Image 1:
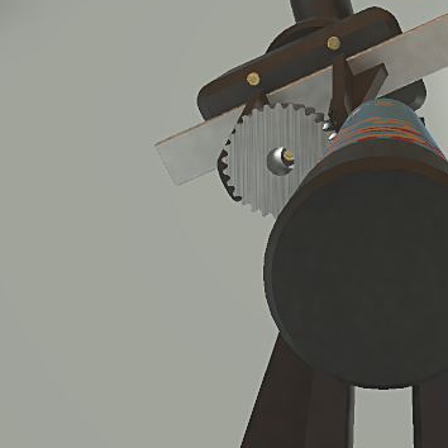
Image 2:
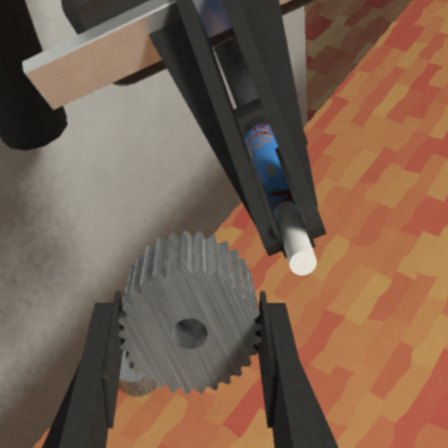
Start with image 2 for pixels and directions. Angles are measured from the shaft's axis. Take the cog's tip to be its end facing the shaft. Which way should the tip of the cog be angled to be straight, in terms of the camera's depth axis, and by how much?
Toward the camera, 4°
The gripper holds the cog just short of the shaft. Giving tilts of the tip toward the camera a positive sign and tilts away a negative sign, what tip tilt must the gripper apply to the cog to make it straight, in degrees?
+4°
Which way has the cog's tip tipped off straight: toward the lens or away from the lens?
Away from the lens, by 4°.
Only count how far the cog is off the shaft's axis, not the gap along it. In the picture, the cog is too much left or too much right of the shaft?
Too much left
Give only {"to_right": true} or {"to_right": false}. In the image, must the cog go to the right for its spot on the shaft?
{"to_right": true}
